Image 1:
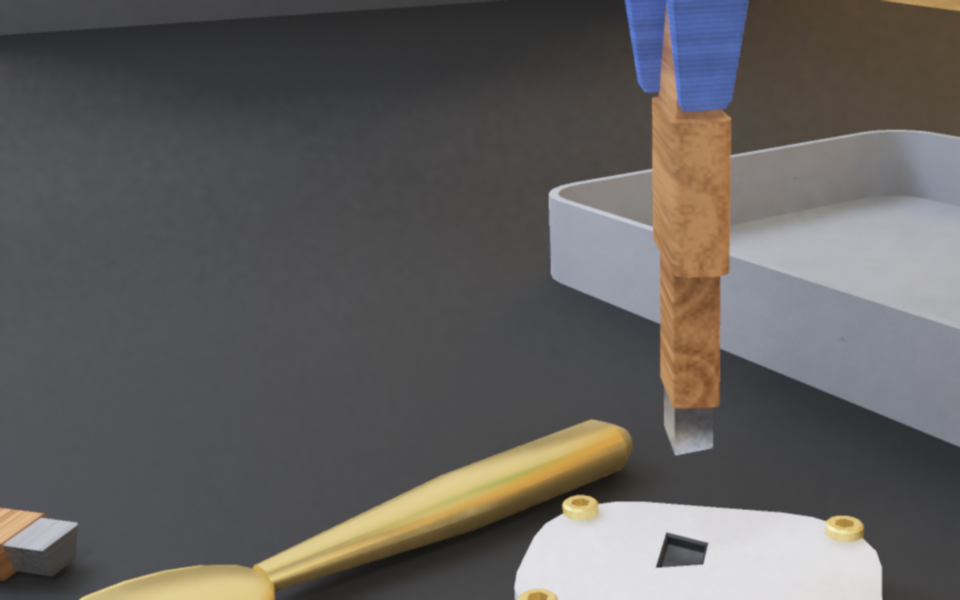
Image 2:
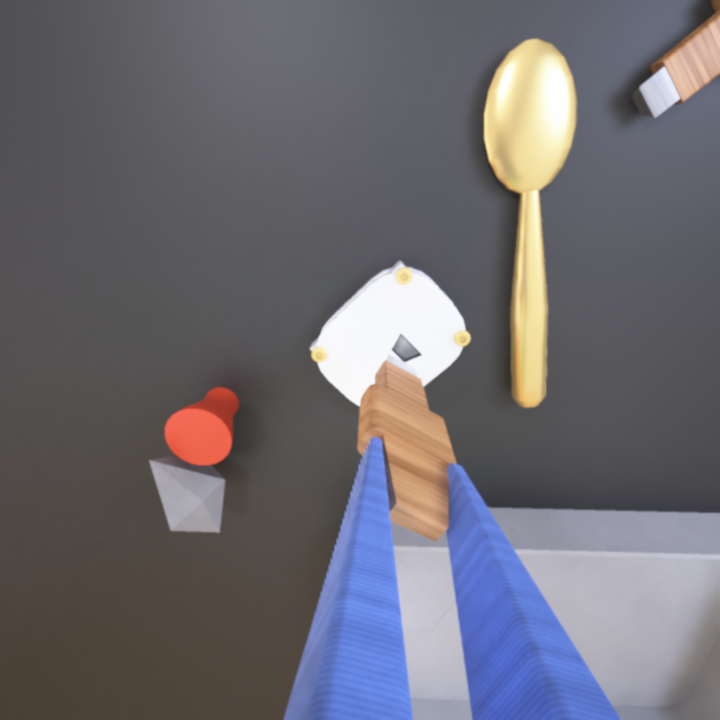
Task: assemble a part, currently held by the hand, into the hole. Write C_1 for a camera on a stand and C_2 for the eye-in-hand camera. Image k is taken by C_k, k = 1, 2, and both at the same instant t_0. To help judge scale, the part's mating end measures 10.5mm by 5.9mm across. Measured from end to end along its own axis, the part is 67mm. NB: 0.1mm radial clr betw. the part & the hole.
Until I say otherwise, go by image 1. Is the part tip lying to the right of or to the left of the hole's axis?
Right

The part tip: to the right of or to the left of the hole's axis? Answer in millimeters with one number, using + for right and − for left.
1

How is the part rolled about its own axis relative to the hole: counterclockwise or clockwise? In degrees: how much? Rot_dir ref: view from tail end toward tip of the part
16° counterclockwise

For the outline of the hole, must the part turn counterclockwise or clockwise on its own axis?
Clockwise

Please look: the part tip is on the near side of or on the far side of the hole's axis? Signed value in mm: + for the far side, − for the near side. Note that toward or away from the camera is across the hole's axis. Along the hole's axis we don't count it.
-5

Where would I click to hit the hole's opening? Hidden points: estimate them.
(683, 551)

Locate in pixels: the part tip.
(689, 440)

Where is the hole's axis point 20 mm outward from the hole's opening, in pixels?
(683, 431)

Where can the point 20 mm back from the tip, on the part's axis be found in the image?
(689, 310)

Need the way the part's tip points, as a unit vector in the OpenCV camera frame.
[0.04, 0.95, 0.30]

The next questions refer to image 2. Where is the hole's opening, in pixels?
(404, 350)

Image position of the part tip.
(396, 367)

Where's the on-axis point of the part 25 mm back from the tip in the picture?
(401, 405)

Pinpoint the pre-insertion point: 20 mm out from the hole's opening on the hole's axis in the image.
(409, 373)

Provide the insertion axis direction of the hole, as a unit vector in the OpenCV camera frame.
[0.03, -0.39, 0.92]

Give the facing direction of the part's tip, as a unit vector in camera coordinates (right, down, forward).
[0.03, -0.39, 0.92]

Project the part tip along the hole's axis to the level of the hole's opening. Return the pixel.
(393, 344)

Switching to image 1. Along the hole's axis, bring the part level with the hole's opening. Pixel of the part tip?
(688, 565)
